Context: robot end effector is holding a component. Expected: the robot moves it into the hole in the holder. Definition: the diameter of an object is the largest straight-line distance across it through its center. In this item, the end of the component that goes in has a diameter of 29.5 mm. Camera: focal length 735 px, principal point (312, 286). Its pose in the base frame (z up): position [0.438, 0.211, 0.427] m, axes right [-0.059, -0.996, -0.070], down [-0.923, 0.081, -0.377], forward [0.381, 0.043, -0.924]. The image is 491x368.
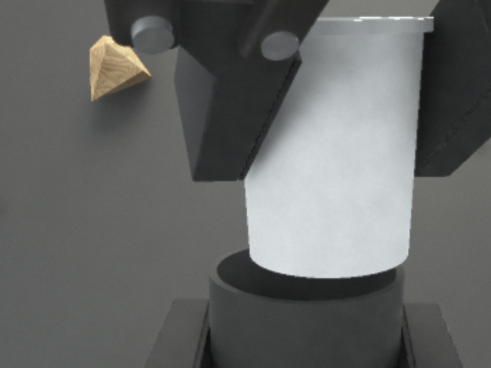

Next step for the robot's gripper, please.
Move the component 4 mm left and 9 mm away from the camera. Then push it straight in.
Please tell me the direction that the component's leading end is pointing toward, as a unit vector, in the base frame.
[-0.73, 0.08, -0.68]
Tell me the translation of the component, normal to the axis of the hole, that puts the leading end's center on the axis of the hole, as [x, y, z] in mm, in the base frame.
[6.1, 4.2, -6.0]
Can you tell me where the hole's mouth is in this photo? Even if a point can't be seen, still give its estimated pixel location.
(306, 268)
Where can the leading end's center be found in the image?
(328, 251)
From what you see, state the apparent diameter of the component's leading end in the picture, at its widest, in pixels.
158
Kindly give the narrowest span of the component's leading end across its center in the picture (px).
49
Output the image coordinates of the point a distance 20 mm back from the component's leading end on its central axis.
(328, 143)
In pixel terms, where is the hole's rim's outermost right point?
(396, 270)
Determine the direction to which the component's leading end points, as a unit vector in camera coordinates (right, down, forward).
[0.01, 0.94, 0.35]
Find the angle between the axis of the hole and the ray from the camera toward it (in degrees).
71
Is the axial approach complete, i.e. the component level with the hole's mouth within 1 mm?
No
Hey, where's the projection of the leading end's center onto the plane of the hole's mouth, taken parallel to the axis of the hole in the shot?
(327, 283)
